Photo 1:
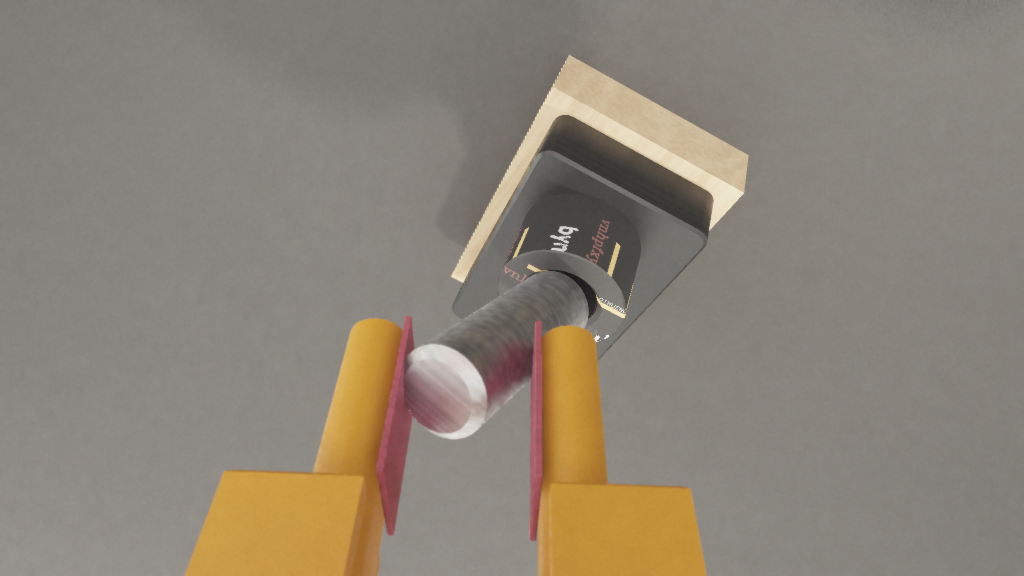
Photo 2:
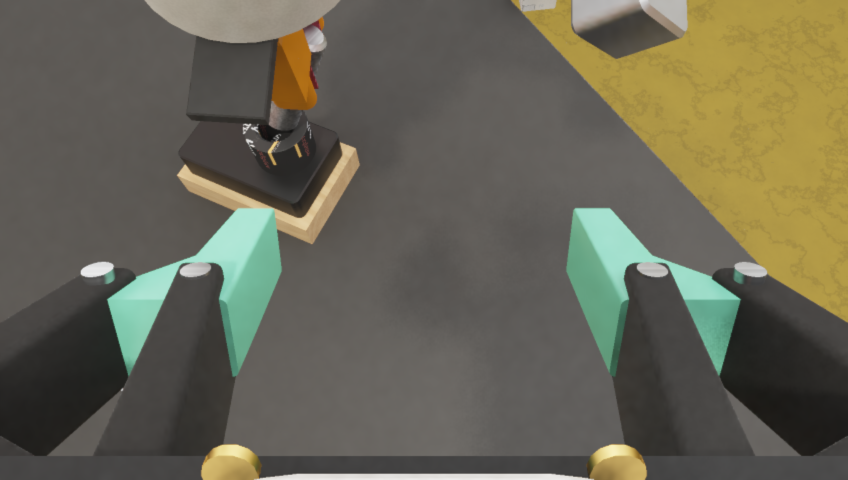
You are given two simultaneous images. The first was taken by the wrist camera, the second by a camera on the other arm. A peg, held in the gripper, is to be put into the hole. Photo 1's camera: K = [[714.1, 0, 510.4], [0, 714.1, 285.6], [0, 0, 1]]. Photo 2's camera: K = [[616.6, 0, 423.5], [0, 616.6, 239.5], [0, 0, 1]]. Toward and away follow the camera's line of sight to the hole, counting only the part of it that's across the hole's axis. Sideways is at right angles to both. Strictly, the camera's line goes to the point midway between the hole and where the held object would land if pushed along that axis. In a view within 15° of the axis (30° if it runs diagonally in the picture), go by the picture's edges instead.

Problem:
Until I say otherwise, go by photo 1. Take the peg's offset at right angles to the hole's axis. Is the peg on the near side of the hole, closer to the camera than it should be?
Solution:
Yes
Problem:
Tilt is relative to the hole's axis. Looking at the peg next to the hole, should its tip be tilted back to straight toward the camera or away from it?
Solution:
Its tip should be tilted back toward the camera.
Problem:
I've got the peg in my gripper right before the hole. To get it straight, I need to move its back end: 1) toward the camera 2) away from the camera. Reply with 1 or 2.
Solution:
2
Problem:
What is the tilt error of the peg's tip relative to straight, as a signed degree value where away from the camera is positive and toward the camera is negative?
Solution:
+23°
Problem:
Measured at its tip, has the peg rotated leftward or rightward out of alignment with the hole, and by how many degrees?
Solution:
Rightward, 15°
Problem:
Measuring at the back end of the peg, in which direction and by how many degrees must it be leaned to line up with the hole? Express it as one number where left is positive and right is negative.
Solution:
-15°
